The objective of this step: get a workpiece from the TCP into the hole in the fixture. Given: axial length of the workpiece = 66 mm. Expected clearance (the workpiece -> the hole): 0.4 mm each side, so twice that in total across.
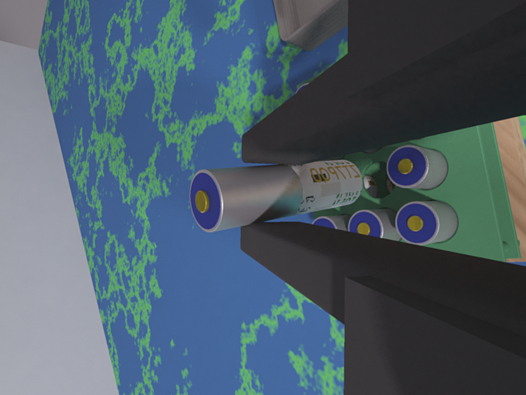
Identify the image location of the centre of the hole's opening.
[377, 179]
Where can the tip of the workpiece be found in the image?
[343, 182]
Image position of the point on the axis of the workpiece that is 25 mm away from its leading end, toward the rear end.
[300, 188]
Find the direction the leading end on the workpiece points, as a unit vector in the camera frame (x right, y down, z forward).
[0.76, -0.10, 0.64]
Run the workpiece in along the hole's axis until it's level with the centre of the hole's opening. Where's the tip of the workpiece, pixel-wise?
[395, 185]
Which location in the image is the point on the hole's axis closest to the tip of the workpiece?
[324, 175]
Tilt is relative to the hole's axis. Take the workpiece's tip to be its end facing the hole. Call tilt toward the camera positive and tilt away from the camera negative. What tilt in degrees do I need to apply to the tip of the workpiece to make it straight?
-3°
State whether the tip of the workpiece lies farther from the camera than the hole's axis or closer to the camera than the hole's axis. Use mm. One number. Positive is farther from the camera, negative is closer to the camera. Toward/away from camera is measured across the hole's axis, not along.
-9.9
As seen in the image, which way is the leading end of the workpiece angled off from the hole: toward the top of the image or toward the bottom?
top
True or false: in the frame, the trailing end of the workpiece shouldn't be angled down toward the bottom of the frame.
True
